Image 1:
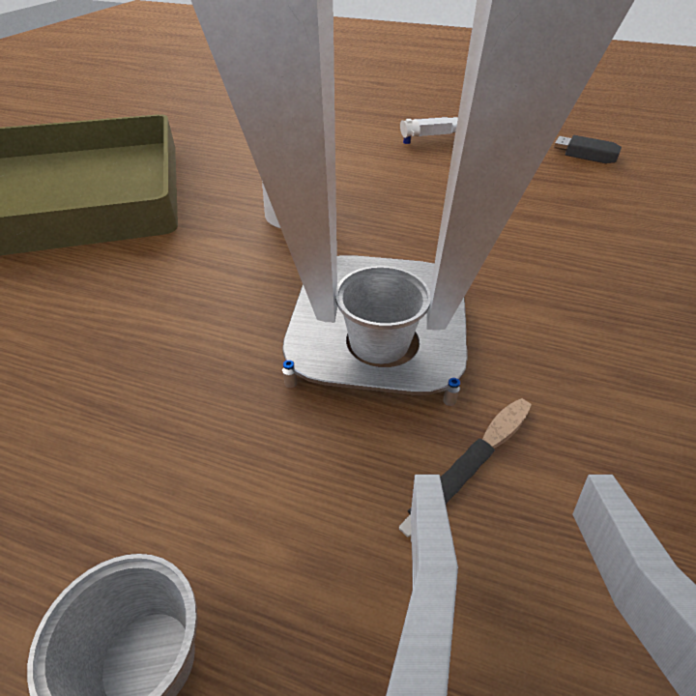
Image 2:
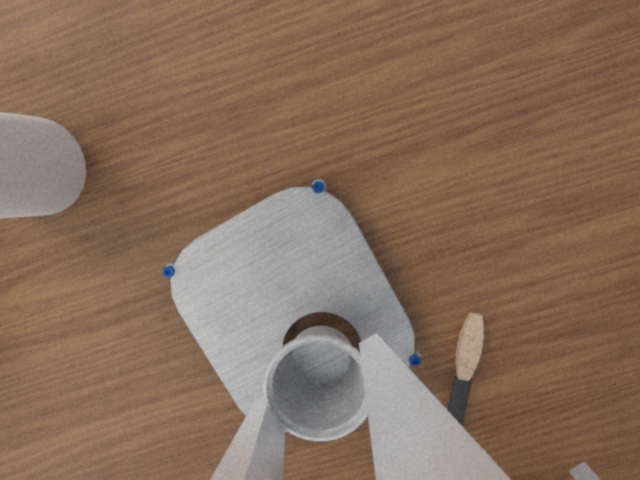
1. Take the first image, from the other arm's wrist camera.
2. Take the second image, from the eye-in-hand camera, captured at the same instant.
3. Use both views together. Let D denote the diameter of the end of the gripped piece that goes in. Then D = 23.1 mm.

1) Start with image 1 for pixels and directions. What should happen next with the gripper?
It's lined up and straight, so slide it straight in.
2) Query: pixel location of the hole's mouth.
[382, 340]
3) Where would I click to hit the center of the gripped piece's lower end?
[379, 342]
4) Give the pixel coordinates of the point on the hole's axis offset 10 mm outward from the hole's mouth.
[384, 321]
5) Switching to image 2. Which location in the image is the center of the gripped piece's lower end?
[321, 355]
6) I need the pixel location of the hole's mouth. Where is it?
[322, 350]
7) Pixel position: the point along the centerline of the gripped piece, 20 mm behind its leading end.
[319, 382]
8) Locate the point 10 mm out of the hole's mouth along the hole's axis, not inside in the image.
[321, 362]
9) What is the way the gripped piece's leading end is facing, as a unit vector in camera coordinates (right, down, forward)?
[0.04, -0.15, 0.99]
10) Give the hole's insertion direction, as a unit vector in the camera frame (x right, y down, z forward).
[0.04, -0.15, 0.99]
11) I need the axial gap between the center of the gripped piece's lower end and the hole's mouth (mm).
0.2 mm
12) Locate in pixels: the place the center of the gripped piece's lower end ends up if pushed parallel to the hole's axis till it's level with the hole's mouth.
[321, 355]
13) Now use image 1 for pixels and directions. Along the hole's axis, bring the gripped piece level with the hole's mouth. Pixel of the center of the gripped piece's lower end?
[379, 343]
